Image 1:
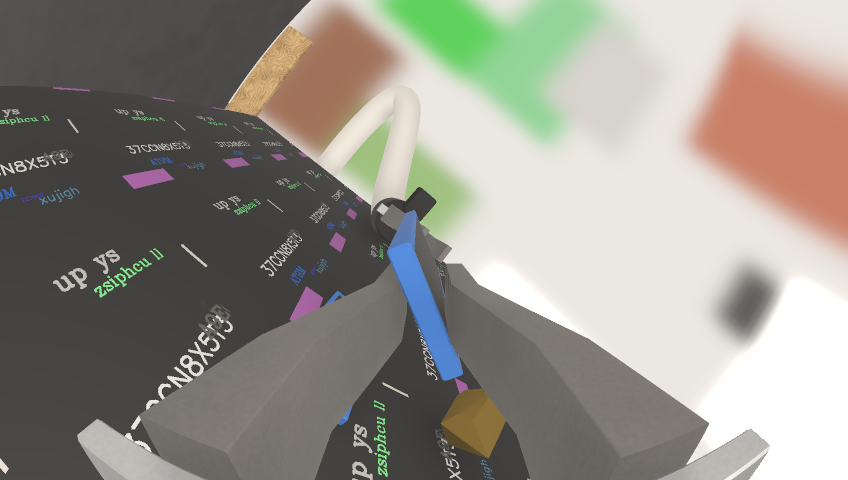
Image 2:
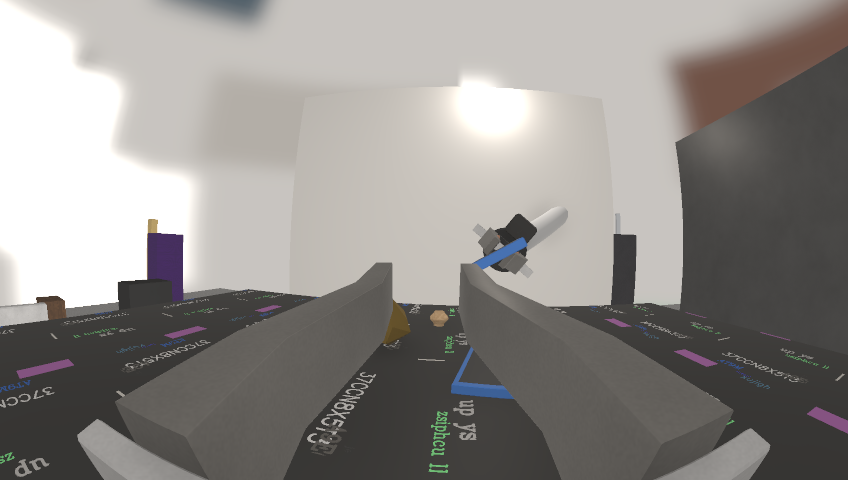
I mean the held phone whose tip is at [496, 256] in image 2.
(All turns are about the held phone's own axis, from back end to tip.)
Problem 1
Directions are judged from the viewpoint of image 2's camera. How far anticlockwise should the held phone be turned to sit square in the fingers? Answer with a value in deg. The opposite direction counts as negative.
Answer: 22
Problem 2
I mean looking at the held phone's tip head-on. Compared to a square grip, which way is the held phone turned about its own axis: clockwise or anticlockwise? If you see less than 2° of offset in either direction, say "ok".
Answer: clockwise
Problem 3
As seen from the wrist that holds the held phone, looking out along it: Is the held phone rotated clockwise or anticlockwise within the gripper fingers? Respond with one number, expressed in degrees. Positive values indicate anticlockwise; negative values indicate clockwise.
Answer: 22
